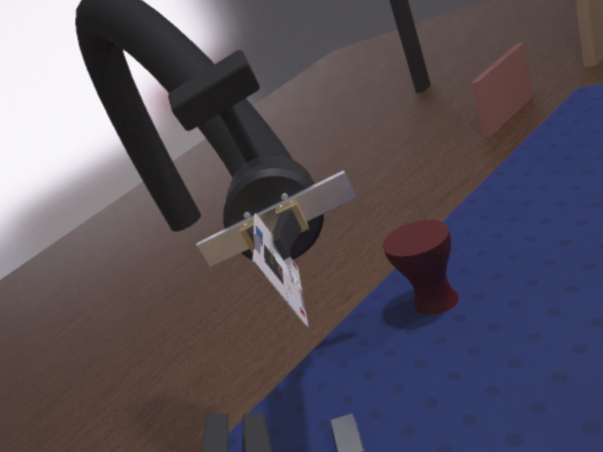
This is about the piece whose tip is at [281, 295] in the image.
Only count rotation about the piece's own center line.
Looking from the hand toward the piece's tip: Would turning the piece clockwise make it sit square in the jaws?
no
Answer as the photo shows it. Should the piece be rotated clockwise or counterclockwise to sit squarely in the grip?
clockwise
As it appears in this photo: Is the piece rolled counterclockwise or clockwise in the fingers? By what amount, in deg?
counterclockwise, 9°
